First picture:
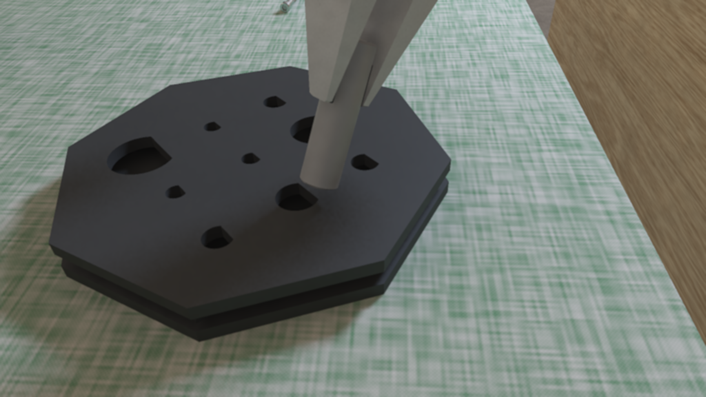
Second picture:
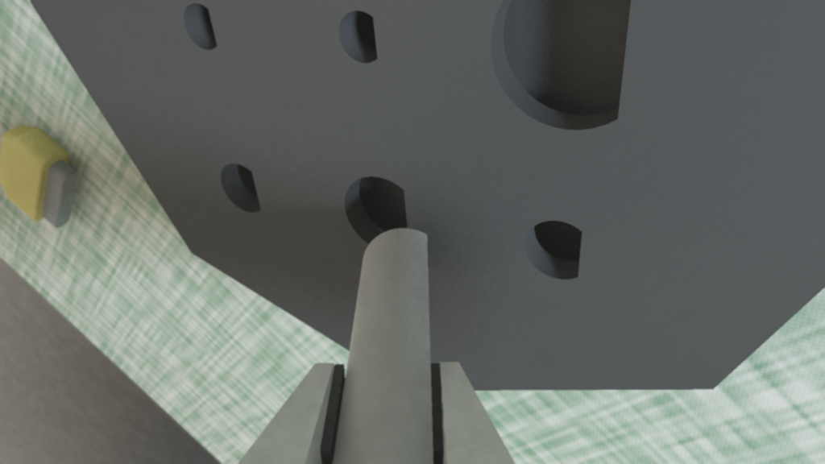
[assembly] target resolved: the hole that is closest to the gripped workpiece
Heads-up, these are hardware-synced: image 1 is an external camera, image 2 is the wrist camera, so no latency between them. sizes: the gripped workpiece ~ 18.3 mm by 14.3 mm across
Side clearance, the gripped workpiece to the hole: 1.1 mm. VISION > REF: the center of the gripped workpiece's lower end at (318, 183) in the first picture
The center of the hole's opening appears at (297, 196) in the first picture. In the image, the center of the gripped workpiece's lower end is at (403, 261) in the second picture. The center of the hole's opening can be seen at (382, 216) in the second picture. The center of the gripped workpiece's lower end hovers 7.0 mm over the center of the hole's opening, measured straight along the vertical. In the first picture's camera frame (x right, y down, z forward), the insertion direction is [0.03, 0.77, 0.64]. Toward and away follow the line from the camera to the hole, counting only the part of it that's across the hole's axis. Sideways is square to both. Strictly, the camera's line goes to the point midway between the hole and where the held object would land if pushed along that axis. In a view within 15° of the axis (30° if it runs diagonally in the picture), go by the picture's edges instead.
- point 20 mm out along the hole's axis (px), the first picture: (292, 161)
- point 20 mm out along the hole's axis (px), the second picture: (337, 263)
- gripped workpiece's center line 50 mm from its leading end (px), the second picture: (397, 431)
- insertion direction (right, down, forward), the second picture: [0.44, -0.52, 0.74]
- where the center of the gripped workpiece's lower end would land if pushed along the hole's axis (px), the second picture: (417, 245)
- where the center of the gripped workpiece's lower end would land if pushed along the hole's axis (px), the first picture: (320, 195)
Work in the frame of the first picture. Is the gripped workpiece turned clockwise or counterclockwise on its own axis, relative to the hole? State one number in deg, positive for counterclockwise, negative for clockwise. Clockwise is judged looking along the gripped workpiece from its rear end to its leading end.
-2.4
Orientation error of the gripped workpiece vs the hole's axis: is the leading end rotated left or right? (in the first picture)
left
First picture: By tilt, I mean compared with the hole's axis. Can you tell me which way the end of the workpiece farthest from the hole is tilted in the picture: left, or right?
Right
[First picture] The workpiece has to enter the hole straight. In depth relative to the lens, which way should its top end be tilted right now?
Toward the lens
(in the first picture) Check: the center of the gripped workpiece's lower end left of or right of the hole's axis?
right
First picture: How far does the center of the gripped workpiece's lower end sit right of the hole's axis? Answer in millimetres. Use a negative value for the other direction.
10.6
